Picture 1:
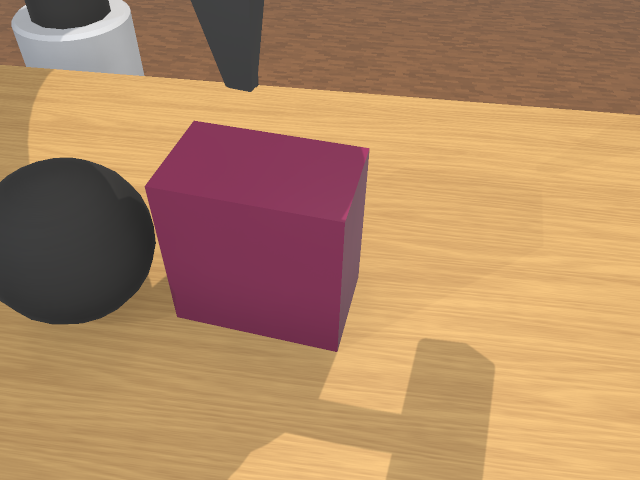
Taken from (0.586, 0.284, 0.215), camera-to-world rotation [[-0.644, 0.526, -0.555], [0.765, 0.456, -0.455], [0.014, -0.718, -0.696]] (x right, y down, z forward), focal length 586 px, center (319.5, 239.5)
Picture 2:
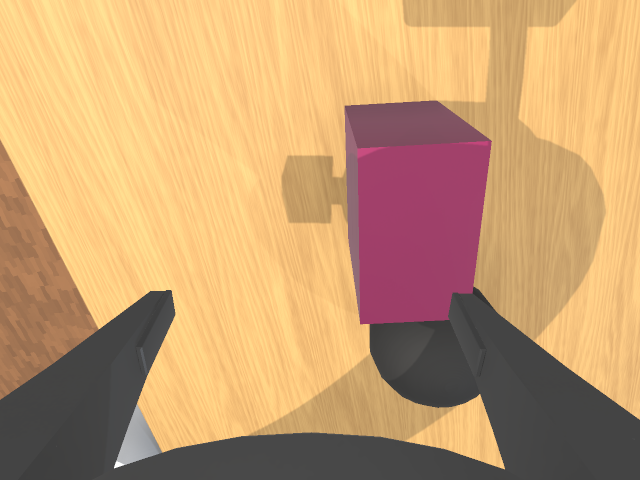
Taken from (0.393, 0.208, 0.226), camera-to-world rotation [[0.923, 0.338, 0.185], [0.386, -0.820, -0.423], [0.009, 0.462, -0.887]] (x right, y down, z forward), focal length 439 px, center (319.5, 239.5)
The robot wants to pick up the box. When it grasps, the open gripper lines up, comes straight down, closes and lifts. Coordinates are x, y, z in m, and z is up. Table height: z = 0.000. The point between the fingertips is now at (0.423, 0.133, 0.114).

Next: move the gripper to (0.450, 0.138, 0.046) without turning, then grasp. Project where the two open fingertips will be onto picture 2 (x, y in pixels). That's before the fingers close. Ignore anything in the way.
(278, 223) and (467, 225)

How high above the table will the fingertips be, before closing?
0.046 m

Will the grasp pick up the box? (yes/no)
yes
